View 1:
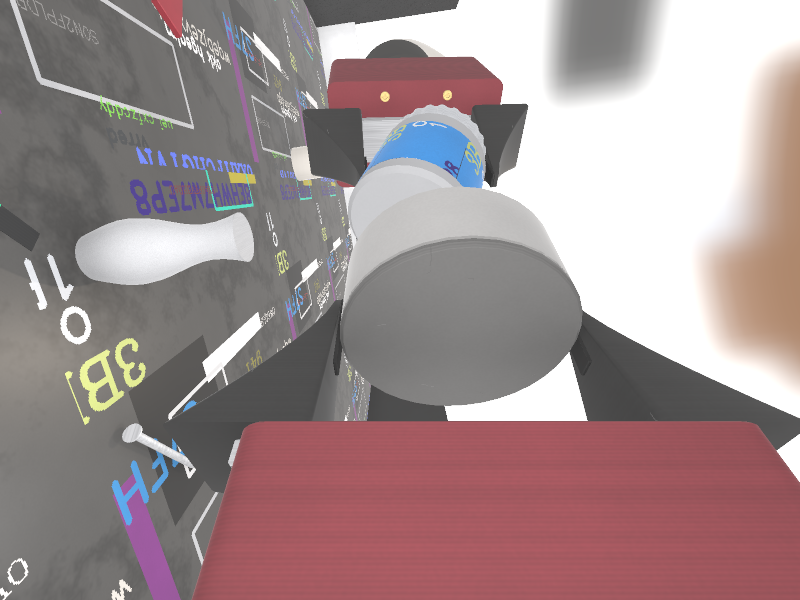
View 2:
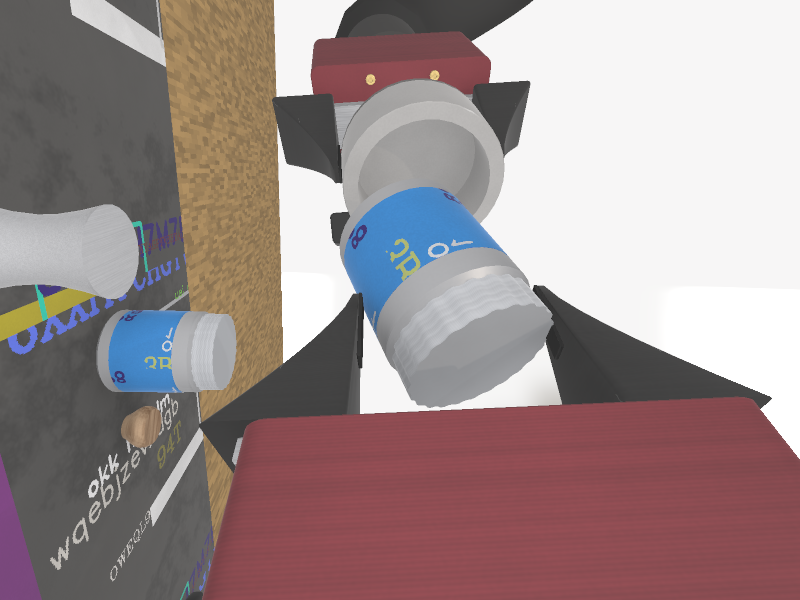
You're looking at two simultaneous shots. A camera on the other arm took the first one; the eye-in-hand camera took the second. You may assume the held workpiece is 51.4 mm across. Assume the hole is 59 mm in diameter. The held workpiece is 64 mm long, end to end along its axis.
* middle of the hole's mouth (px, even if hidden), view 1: [448, 279]
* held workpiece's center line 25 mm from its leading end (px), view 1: [420, 194]
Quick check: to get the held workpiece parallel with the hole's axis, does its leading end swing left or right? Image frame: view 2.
right
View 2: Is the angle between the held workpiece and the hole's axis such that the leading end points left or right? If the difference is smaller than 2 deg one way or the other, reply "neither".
left
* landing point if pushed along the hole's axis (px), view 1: [408, 270]
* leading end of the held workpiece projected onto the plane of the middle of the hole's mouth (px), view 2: [392, 198]
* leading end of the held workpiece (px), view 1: [406, 227]
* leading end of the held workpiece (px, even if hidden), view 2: [400, 234]
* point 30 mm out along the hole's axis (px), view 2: [437, 226]
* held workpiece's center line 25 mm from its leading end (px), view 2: [426, 275]
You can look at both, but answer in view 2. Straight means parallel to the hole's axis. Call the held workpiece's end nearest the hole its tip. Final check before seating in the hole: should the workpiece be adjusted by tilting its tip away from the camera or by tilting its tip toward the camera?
It should be adjusted by tilting its tip 7.5° away from the camera.
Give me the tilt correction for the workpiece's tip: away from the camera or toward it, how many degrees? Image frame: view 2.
Away from the camera, 7.5°
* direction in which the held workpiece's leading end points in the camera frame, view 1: [-0.26, 0.70, -0.66]
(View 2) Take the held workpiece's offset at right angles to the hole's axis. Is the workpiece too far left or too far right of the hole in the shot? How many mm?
Left, 15.2 mm
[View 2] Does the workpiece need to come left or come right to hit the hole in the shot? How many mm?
Right, 15.2 mm
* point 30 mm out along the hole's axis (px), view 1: [441, 232]
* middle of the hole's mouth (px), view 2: [424, 187]
